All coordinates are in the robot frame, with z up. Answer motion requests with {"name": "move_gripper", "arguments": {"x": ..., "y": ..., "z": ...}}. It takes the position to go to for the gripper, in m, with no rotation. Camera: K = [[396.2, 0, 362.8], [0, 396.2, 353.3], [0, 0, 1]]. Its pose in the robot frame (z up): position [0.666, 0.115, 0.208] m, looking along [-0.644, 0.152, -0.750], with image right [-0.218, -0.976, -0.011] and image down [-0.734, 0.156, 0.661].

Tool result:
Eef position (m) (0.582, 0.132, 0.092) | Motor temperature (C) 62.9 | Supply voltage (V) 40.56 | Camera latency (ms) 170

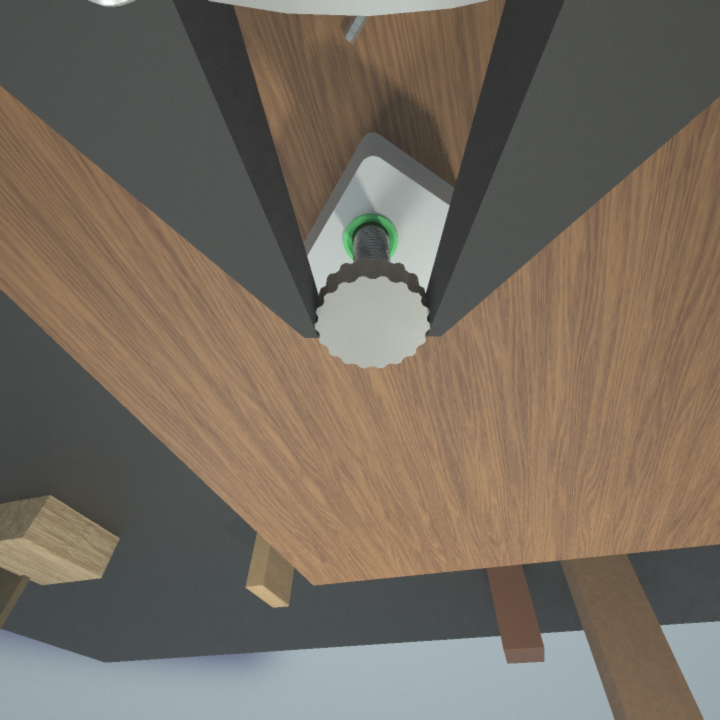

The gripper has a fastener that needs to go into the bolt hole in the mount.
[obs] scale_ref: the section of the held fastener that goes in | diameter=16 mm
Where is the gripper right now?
(0.582, 0.132, 0.092)
